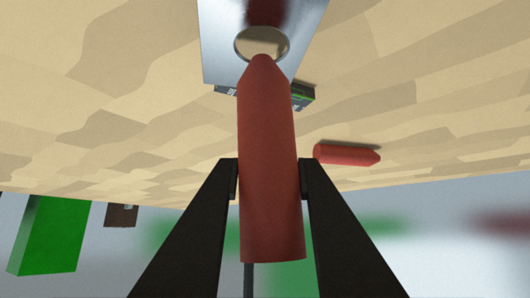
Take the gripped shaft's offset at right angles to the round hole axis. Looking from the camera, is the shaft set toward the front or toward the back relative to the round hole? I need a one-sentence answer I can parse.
It is set toward the back.
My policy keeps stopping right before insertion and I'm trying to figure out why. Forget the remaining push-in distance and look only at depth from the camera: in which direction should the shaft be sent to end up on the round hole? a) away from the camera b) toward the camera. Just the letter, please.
b
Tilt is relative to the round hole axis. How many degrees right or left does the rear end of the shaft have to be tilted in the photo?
3° left.
